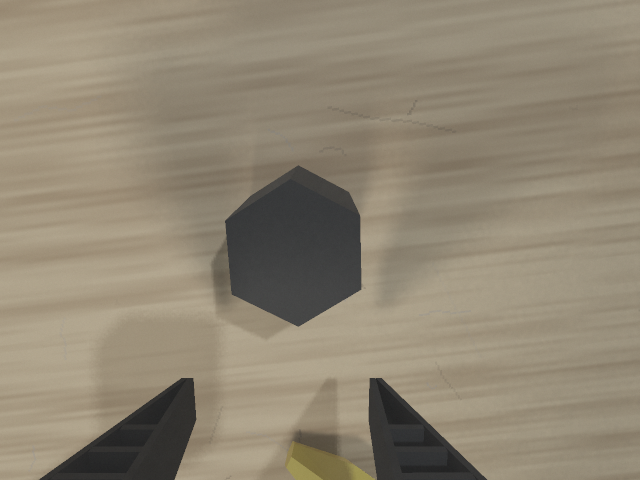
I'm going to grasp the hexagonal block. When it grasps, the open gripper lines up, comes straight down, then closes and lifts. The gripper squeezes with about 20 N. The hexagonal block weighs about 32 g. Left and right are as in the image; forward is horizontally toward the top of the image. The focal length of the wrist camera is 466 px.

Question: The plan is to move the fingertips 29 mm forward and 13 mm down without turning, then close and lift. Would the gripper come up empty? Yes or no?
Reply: No

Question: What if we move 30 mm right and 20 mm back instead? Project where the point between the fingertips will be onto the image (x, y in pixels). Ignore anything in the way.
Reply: [389, 464]

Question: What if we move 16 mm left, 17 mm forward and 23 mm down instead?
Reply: [234, 308]

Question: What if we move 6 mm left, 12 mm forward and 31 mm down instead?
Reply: [270, 313]

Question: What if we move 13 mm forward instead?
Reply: [281, 354]
